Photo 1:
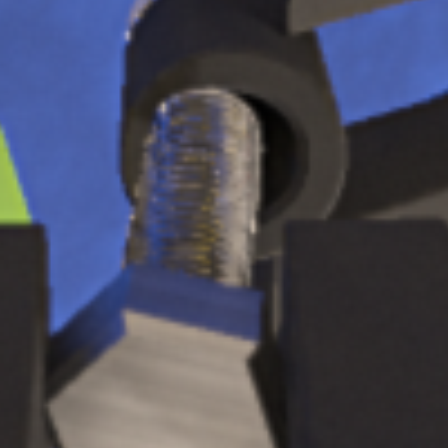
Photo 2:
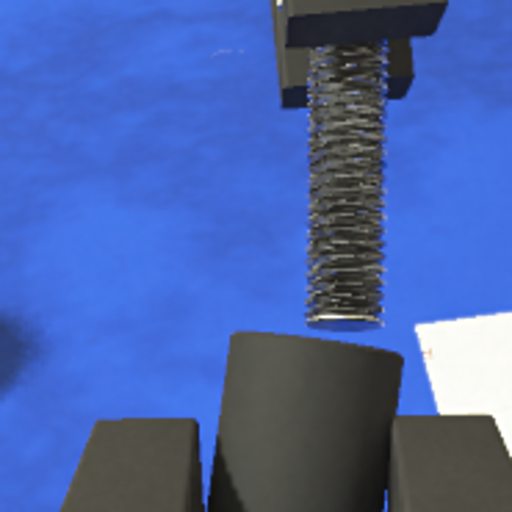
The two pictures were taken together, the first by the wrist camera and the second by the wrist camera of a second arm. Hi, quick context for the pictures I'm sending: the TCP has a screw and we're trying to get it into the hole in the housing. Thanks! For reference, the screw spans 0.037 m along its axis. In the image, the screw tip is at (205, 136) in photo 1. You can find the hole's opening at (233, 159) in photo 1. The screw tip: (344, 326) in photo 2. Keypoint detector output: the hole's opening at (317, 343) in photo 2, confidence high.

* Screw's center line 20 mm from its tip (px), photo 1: (185, 276)
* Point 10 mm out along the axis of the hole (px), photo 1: (238, 208)
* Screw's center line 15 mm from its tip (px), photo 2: (346, 172)
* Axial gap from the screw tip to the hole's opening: 2.1 mm
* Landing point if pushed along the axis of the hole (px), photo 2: (341, 348)
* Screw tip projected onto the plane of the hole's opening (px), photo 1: (204, 127)
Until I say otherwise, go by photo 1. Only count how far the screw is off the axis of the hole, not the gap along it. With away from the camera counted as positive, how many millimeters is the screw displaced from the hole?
-2.6 mm
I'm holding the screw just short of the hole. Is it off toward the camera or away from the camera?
It's off toward the camera.
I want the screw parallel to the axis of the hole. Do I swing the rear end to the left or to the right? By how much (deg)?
5 degrees right
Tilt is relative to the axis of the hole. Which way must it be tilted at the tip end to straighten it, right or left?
left
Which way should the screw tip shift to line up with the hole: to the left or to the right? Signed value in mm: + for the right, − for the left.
1.8
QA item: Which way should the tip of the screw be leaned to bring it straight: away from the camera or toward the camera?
The tip should be leaned 6° away from the camera.
